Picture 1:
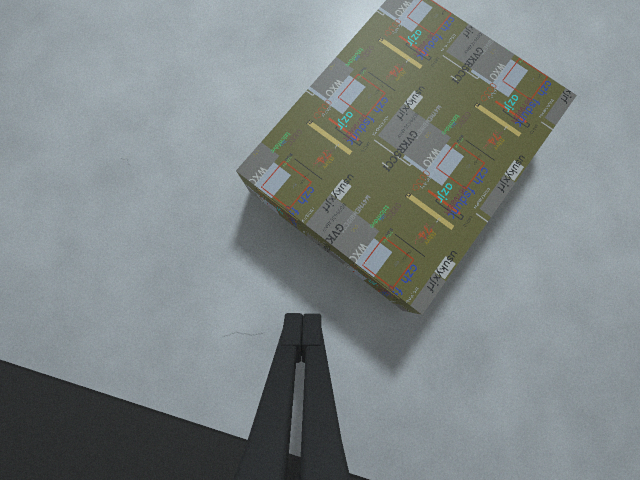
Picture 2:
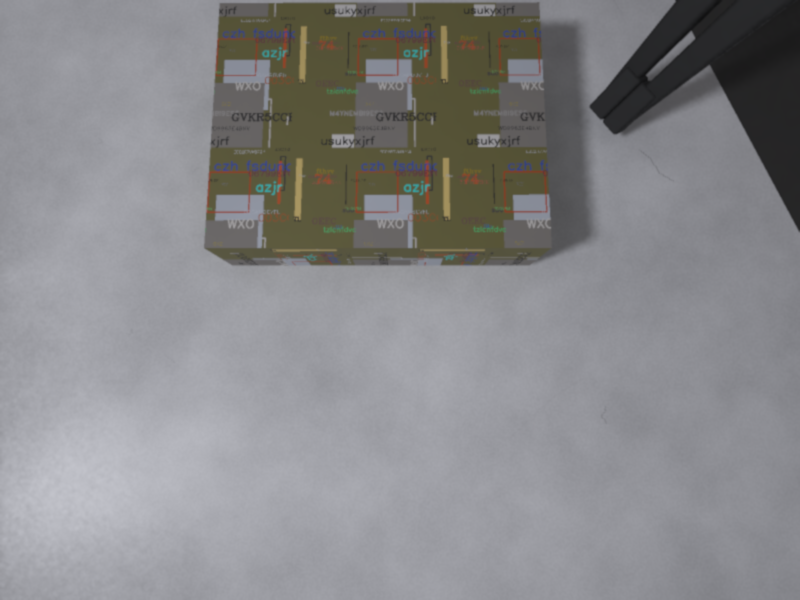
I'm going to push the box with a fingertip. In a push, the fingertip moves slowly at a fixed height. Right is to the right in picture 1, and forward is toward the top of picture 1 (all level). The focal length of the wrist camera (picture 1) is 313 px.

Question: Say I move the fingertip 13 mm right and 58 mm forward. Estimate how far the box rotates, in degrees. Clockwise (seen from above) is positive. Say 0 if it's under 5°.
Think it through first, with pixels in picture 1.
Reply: The push goes from [303, 322] to [330, 205].
In picture 1, it goes mostly up.
The center of mass is at [402, 146]. Projected to the push's height, it's at [398, 154].
The push's line passes left of the center of mass.
Pushing up, left of the center of mass, turns it clockwise.
Answer: 8

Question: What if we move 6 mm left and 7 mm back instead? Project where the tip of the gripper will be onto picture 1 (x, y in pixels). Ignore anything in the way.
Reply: [290, 338]
